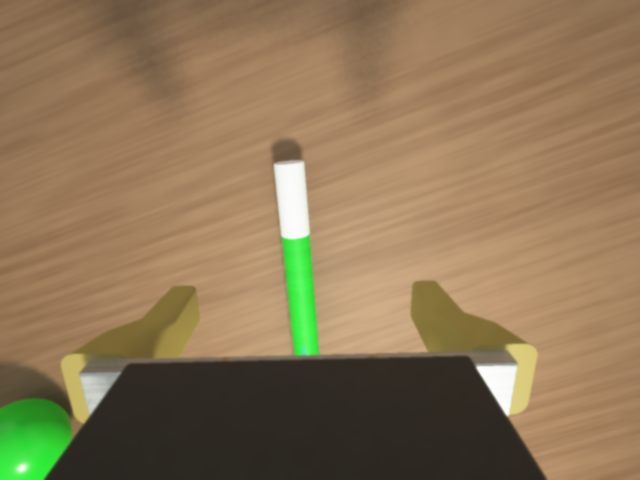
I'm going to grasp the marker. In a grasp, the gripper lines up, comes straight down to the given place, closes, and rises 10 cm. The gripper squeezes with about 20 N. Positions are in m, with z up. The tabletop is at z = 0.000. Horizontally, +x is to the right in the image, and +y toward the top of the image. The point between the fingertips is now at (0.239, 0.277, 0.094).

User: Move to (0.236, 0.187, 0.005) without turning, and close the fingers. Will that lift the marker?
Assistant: Yes

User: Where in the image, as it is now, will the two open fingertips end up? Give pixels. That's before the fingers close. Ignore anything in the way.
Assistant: (246, 364) and (363, 362)

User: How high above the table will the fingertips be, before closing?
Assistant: 0.005 m
